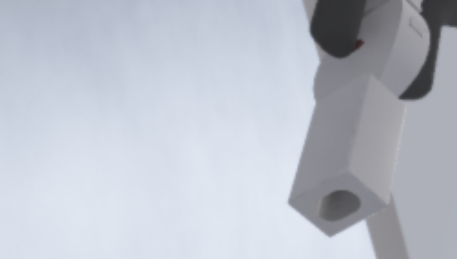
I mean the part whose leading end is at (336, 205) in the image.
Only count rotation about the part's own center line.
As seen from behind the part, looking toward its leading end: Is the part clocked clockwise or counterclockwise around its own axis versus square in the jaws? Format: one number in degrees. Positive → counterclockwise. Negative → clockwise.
10
